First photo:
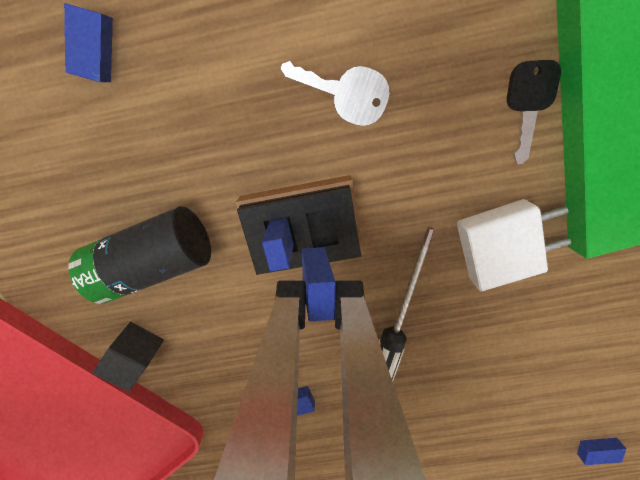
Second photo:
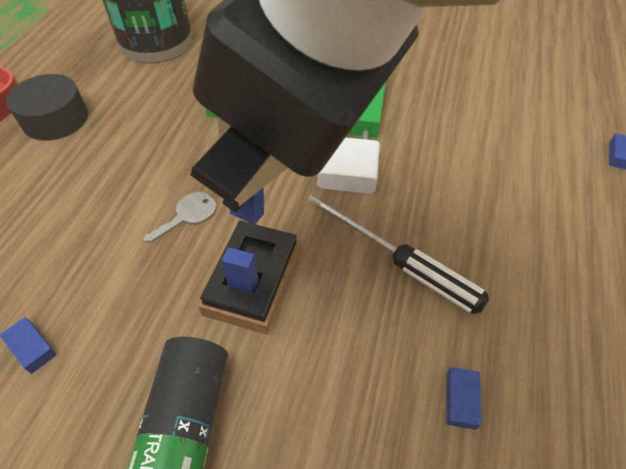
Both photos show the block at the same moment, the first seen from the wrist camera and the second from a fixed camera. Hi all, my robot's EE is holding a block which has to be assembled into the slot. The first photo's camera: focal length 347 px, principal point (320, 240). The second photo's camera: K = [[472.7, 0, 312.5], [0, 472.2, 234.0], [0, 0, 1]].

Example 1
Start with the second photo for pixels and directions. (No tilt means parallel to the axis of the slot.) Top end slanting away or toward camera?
away

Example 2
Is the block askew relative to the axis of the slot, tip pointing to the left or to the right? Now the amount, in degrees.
4.7 deg left

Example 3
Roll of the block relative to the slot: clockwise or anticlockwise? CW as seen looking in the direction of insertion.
clockwise

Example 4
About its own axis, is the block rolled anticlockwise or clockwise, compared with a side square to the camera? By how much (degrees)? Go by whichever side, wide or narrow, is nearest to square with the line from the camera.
35.0 deg clockwise

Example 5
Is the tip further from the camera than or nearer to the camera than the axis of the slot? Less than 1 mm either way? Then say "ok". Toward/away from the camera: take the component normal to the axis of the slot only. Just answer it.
nearer

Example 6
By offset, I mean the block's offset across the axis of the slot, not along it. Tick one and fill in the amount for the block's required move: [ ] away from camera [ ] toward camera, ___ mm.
Away from camera, 3.6 mm
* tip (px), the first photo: (313, 264)
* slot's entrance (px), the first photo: (322, 229)
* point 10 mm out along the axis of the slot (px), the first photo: (322, 236)
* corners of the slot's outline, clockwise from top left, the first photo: (305, 213), (332, 208), (339, 244), (313, 248)
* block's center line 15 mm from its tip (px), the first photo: (317, 283)
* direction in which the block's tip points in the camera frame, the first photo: [-0.12, -0.40, 0.91]
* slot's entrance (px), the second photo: (256, 248)
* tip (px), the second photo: (247, 214)
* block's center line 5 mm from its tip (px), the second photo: (246, 207)
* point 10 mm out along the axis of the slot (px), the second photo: (254, 238)
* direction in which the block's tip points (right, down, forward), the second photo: [-0.07, 0.66, 0.74]
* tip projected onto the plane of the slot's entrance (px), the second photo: (253, 254)
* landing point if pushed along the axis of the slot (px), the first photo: (314, 230)

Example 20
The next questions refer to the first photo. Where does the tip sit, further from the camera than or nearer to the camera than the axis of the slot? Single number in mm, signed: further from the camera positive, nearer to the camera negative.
0.8
